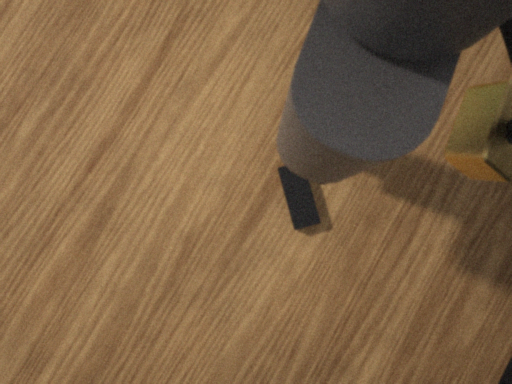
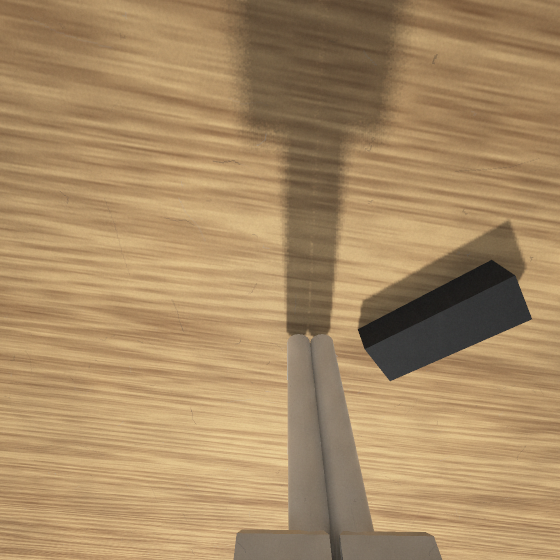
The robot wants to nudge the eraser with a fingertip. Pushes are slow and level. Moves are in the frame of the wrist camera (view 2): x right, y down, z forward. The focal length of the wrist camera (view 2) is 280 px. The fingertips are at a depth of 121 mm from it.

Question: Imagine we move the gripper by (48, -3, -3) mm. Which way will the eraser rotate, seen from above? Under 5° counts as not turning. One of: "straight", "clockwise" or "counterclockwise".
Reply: counterclockwise

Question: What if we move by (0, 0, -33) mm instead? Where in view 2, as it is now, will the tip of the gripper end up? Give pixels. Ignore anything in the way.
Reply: (320, 378)
